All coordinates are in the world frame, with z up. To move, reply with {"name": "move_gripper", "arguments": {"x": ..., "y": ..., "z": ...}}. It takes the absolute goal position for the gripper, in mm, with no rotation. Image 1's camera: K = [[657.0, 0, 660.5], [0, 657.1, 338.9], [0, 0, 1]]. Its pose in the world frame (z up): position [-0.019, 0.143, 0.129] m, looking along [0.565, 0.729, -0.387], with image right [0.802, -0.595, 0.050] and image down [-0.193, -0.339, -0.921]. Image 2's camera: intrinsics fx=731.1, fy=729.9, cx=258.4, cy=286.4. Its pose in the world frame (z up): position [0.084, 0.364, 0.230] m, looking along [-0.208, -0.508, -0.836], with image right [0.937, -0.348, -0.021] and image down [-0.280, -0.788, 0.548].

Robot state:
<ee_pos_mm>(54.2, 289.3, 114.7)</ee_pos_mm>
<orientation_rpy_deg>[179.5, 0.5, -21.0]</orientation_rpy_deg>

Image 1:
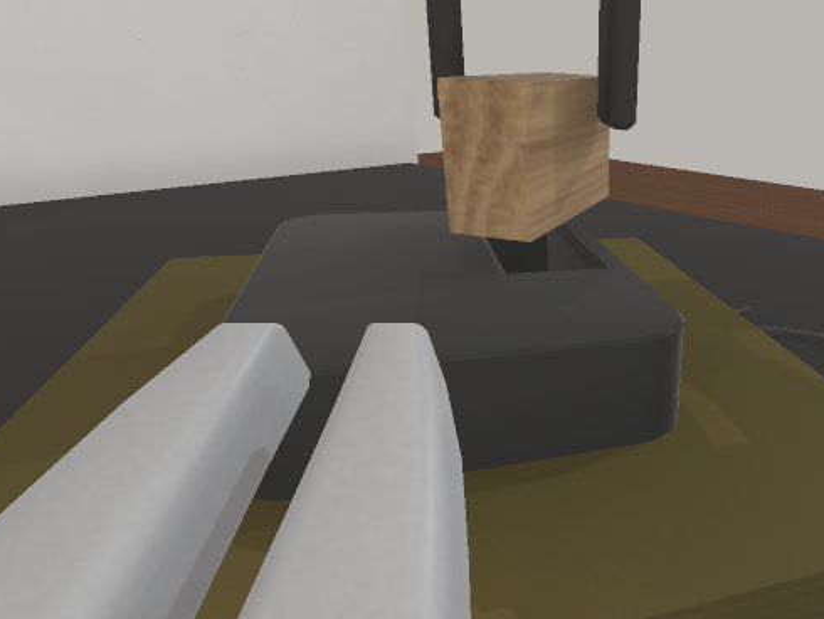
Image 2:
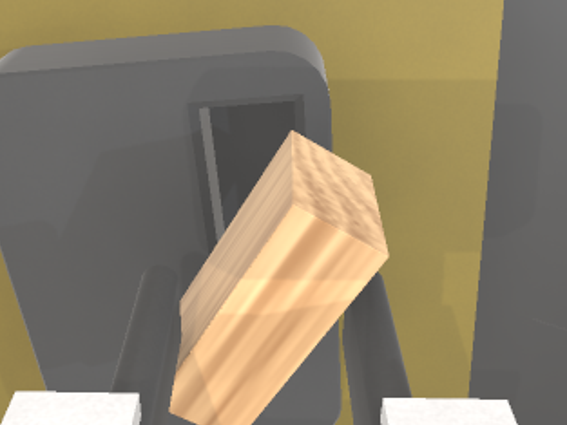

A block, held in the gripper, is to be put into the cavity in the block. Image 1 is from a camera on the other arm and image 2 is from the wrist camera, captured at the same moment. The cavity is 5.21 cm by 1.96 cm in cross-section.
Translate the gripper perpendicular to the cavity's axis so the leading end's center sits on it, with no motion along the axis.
{"name": "move_gripper", "arguments": {"x": 53.2, "y": 292.3, "z": 114.7}}
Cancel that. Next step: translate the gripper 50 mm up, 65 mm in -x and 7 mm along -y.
{"name": "move_gripper", "arguments": {"x": -10.8, "y": 282.3, "z": 164.7}}
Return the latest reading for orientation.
[179.5, 0.5, -21.0]
